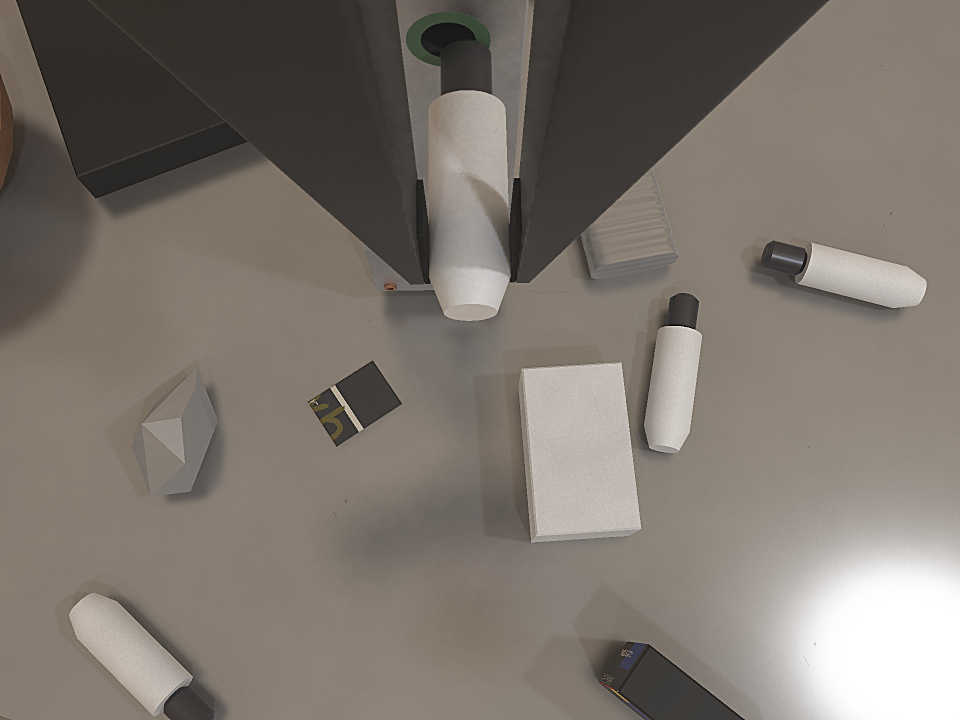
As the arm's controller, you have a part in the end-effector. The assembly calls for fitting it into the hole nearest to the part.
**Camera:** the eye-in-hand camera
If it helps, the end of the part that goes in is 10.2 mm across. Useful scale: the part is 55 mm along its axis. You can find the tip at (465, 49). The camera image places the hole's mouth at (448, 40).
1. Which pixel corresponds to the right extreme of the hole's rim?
(476, 40)
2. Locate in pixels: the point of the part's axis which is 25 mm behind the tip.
(467, 162)
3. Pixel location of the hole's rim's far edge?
(448, 57)
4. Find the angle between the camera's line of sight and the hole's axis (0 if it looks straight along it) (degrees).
53
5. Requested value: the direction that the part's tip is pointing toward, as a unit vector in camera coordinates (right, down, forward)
[-0.02, -0.97, 0.26]
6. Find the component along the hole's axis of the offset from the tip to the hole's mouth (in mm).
0.3
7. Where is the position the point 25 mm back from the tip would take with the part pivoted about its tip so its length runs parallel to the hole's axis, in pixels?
(467, 160)
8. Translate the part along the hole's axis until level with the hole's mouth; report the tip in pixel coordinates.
(465, 48)
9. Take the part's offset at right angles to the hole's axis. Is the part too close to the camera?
No.
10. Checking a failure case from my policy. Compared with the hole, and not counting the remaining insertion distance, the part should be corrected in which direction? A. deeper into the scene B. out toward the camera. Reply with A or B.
B
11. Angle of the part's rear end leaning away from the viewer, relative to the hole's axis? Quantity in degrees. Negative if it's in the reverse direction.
2
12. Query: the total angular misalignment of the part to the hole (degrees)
2
